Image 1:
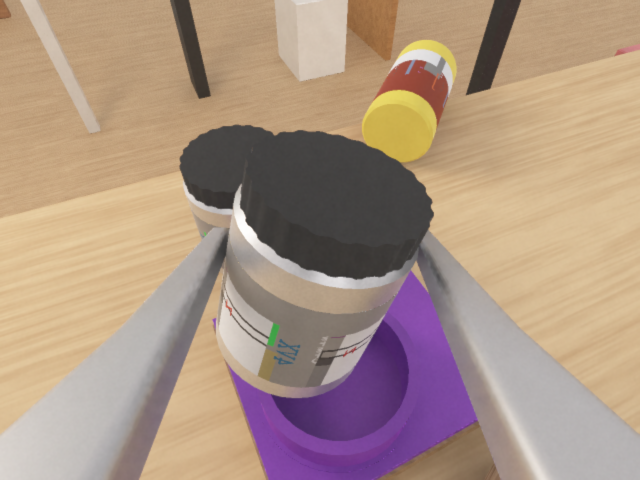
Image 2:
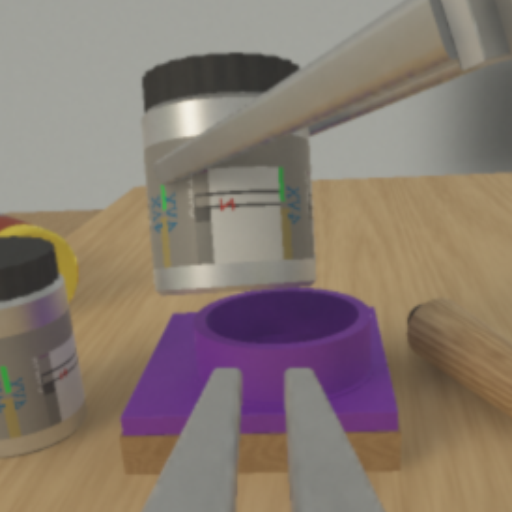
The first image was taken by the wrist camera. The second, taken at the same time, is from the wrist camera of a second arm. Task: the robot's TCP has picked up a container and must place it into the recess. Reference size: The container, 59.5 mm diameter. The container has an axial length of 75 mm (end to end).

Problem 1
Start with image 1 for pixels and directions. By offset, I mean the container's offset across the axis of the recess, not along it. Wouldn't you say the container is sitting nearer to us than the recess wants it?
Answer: No
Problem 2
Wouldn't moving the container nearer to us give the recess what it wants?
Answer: Yes
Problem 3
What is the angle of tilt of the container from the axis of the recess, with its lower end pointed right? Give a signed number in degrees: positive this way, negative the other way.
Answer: -15
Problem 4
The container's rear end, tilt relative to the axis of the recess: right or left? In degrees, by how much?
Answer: Right, 15°
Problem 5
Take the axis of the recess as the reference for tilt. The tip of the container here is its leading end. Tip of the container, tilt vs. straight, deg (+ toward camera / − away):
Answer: 9°
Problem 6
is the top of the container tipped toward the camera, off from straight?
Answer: no
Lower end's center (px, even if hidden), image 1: [289, 330]
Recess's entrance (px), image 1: [337, 364]
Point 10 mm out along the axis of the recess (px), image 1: [338, 354]
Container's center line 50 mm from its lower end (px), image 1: [320, 242]
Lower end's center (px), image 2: [236, 290]
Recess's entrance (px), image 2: [281, 315]
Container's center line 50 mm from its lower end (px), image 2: [226, 151]
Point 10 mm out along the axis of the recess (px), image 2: [280, 290]
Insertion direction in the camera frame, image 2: [0.05, 0.90, 0.43]
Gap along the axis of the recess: 0.0152 m
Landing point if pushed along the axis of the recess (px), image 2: [239, 329]
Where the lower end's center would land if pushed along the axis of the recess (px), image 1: [291, 347]
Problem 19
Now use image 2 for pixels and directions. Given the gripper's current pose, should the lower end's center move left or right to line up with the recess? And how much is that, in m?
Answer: Right, 0.0168 m
